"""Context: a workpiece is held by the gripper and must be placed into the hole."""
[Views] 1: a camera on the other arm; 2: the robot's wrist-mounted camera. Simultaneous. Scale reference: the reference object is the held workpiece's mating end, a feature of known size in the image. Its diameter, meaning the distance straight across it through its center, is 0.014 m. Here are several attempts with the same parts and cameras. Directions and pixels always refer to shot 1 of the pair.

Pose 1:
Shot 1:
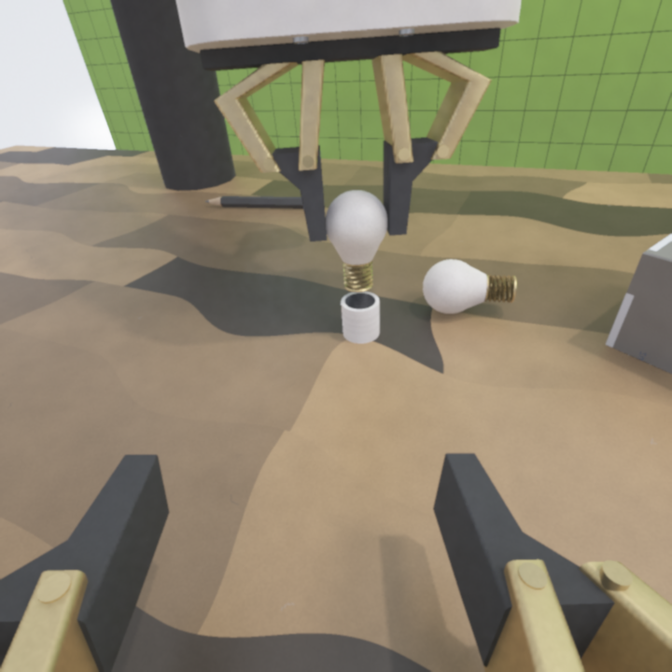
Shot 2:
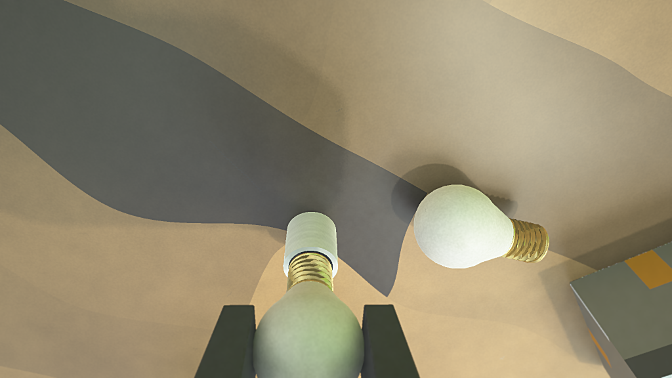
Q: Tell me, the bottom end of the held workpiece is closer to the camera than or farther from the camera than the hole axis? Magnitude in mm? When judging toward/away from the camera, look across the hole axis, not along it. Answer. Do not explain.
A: 4.4 mm farther

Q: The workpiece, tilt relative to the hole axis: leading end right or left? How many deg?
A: 0.0°

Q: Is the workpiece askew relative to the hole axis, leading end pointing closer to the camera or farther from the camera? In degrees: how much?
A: 5.8° closer

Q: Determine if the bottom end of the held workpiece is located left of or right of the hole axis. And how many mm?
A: 0.4 mm left
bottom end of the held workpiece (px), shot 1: [358, 286]
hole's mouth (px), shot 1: [360, 300]
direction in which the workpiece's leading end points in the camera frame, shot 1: [0.06, 0.86, 0.51]

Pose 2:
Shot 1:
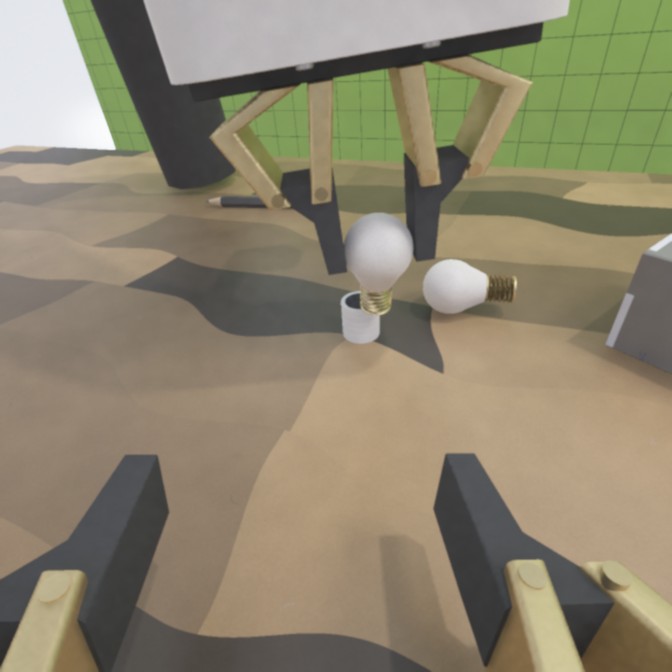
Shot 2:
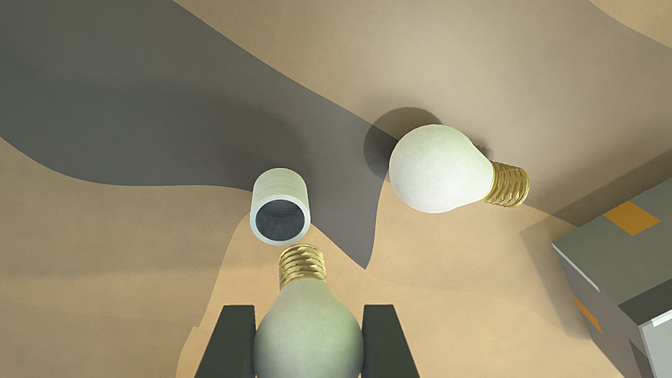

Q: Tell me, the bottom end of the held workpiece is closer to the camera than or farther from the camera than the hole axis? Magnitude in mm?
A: 10.7 mm closer

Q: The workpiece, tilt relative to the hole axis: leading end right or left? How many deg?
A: 2.0° left

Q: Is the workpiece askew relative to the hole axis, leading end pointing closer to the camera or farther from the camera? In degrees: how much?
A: 9.9° farther

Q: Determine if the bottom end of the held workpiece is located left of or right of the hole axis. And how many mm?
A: 7.2 mm right
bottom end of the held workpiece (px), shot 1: [375, 305]
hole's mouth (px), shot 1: [360, 300]
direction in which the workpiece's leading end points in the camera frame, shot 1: [0.04, 0.69, 0.73]

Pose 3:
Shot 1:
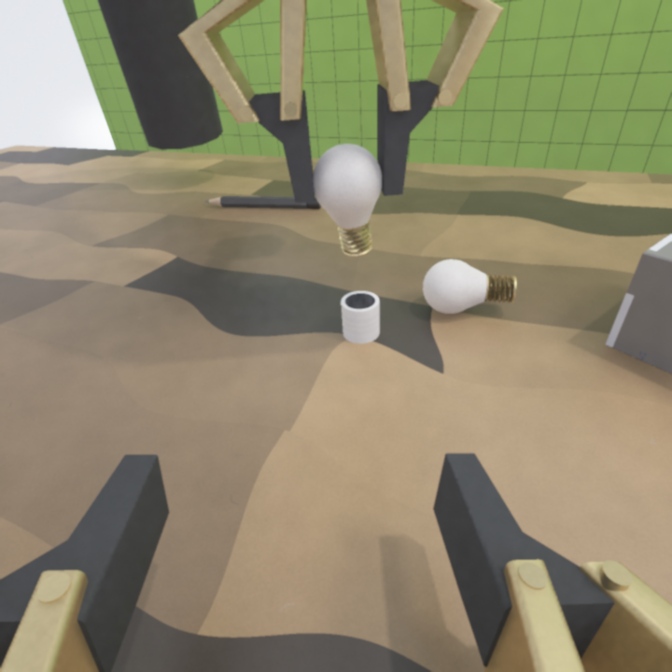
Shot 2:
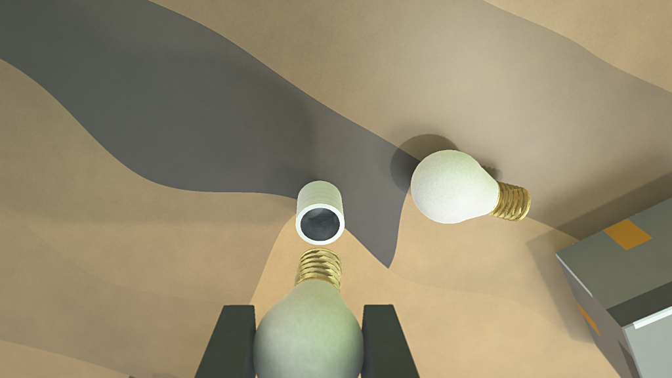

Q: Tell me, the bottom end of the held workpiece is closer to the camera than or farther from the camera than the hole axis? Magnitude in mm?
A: 2.3 mm farther

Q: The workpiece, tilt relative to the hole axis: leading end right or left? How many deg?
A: 5.7° right

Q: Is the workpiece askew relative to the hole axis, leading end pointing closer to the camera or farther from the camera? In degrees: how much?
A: 5.9° farther

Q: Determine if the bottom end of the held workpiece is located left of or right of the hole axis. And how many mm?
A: 0.4 mm left
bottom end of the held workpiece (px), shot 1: [357, 248]
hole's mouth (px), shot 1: [360, 300]
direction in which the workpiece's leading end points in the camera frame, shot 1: [0.17, 0.73, 0.66]

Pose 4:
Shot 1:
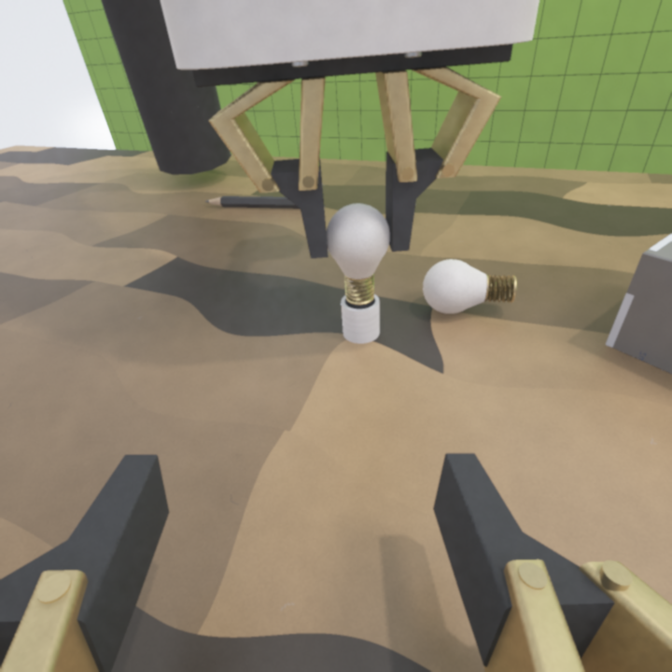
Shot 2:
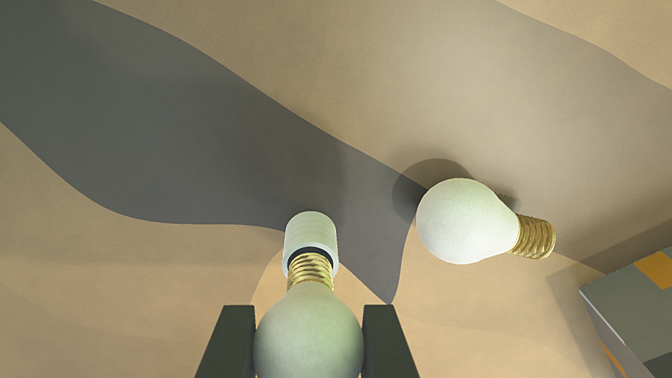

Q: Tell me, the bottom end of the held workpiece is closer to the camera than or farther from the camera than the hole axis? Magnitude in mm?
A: 0.0 mm

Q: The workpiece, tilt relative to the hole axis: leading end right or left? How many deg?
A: 0.0°

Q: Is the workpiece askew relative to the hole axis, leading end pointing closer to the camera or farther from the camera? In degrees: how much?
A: 0.0°

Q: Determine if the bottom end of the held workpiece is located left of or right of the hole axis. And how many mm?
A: 0.0 mm
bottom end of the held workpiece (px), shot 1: [359, 297]
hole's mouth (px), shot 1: [360, 300]
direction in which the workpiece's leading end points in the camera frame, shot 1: [0.07, 0.80, 0.60]
